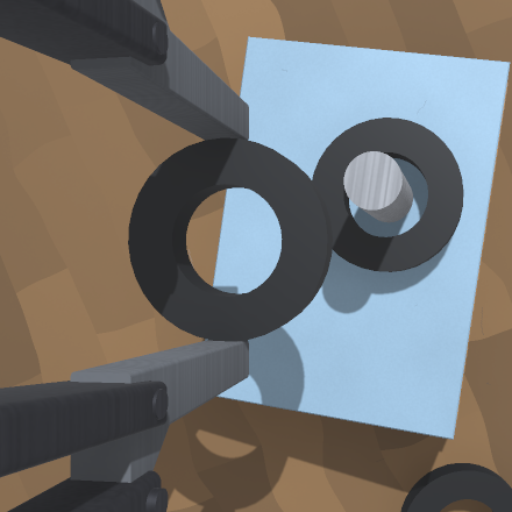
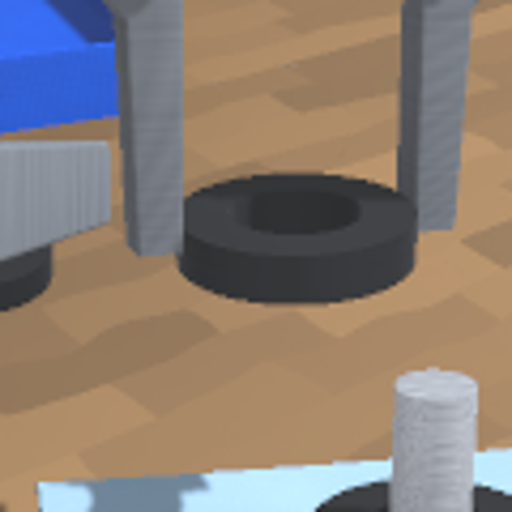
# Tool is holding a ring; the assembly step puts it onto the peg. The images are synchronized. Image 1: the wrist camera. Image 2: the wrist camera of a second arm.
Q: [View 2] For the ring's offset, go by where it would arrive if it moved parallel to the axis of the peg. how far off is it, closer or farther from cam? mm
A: farther, 21.4 mm

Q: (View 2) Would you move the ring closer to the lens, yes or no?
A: Yes

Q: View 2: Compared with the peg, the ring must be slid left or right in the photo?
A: Right

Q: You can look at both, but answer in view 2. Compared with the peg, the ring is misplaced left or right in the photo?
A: Left

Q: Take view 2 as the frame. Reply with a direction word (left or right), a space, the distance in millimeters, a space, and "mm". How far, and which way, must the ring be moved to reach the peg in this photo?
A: right 26.2 mm

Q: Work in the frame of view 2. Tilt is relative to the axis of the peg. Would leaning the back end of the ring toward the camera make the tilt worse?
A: Yes

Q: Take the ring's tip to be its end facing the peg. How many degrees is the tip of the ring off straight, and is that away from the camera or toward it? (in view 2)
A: 4.4°, away from the camera
